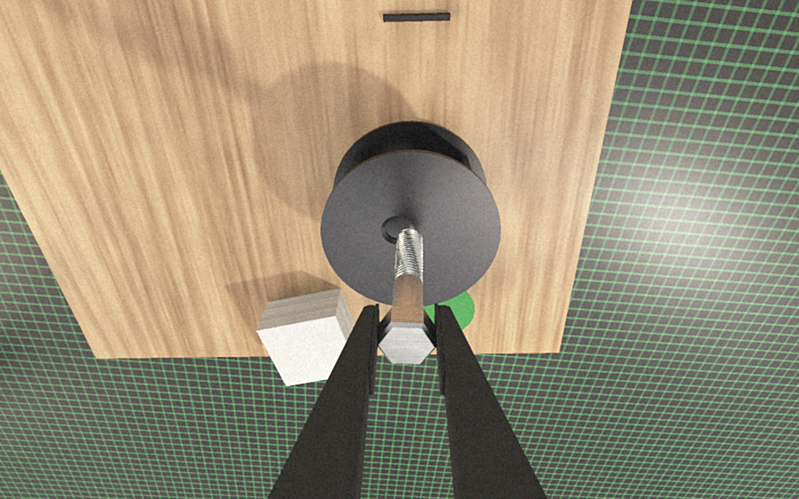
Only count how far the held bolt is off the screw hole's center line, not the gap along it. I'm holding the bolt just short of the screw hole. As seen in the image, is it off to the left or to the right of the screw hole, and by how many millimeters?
To the right, 6 mm
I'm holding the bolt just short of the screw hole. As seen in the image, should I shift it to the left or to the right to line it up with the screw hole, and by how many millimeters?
To the left, 6 mm
